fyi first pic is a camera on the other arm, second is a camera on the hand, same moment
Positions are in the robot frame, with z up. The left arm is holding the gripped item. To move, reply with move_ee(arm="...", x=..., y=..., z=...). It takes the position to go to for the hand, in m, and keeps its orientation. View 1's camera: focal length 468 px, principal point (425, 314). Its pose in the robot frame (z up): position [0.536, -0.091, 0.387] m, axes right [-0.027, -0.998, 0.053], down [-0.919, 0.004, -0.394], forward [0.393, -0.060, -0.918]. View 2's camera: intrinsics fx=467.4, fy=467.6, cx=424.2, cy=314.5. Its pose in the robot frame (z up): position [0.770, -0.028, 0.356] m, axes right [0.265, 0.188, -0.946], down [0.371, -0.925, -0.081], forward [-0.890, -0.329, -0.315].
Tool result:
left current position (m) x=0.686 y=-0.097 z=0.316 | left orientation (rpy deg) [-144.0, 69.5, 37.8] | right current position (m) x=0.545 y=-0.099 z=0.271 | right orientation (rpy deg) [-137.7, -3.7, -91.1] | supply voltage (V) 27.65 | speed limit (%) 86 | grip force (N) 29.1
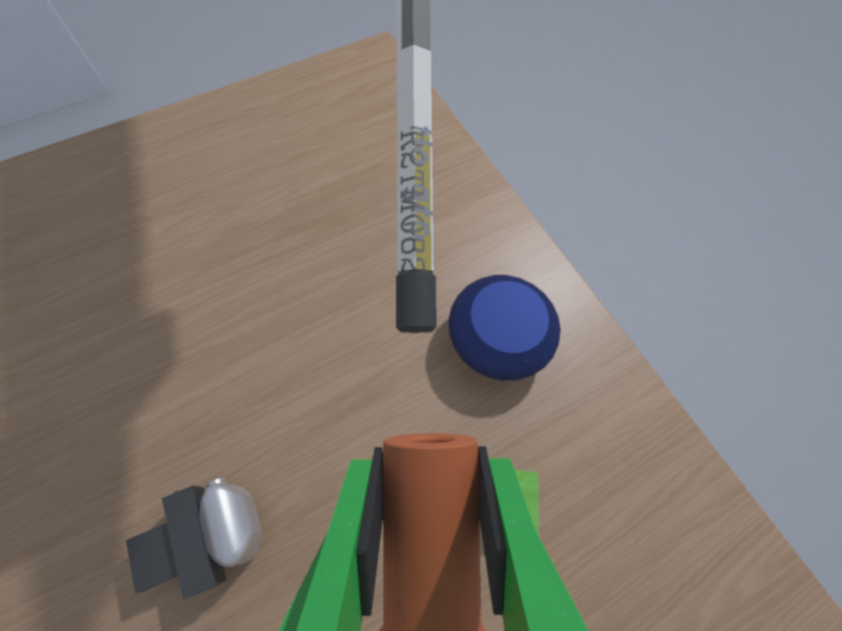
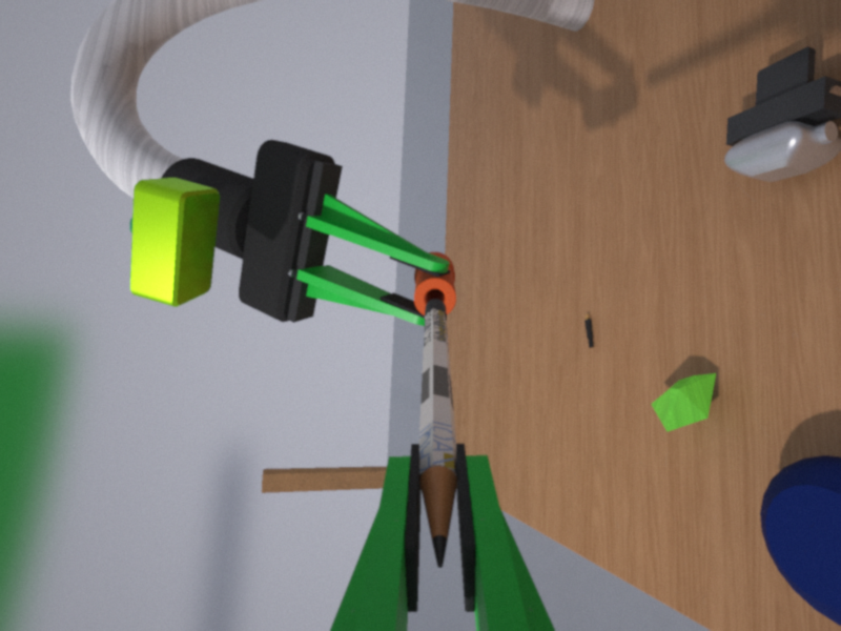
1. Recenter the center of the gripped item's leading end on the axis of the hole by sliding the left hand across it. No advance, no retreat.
move_ee(arm="left", x=0.686, y=-0.100, z=0.315)
